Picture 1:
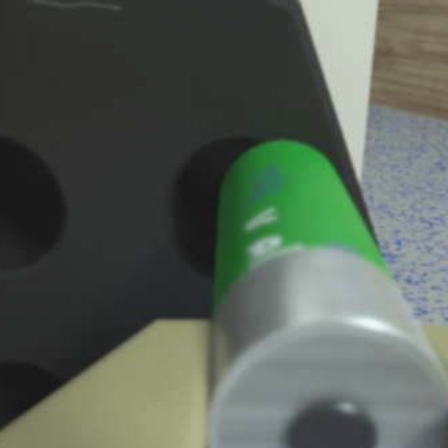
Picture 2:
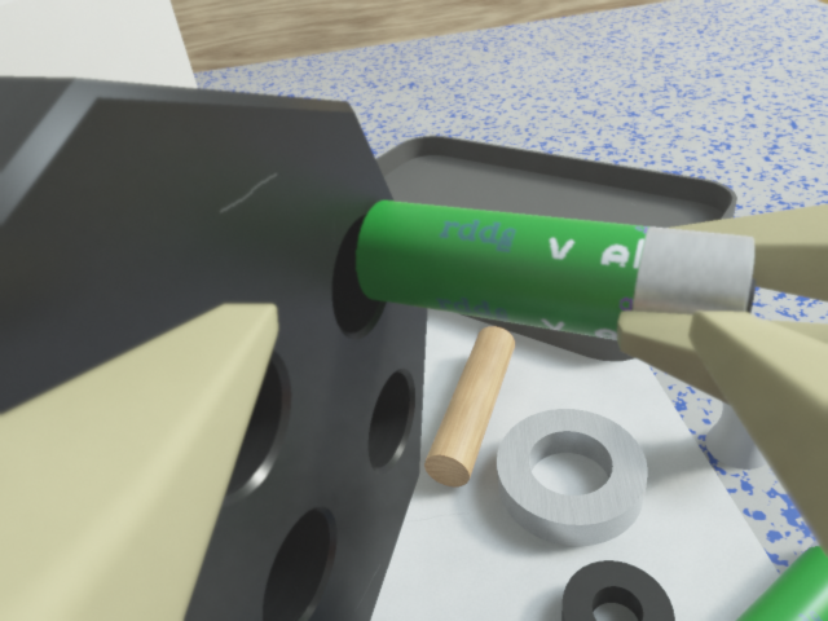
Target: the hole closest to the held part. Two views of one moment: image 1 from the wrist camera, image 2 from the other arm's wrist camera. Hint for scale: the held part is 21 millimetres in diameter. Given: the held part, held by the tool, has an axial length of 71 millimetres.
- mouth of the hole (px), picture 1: (238, 213)
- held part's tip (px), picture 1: (280, 202)
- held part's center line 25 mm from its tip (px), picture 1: (291, 251)
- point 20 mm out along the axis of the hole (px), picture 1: (239, 252)
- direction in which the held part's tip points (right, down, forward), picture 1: [0.00, -0.43, 0.90]
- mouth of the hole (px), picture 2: (364, 277)
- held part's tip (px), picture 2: (379, 250)
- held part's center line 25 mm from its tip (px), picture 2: (491, 265)
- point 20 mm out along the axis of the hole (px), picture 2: (455, 291)
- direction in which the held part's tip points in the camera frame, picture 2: [-0.91, -0.15, 0.39]
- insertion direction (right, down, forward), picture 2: [-0.91, -0.15, 0.39]
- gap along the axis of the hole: 0.0002 m
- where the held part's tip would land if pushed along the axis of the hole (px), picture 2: (378, 250)
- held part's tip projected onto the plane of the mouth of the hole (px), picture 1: (280, 201)

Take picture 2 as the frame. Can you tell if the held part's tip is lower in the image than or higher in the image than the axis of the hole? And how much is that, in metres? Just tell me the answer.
0.0060 m higher

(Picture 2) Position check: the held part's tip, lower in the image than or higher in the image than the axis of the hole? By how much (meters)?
0.0060 m higher

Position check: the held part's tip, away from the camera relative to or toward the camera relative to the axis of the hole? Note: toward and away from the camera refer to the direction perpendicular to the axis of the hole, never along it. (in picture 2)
away

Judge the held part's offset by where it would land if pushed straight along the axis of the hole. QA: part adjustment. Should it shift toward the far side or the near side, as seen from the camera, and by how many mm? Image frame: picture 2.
Near side, 4.5 mm
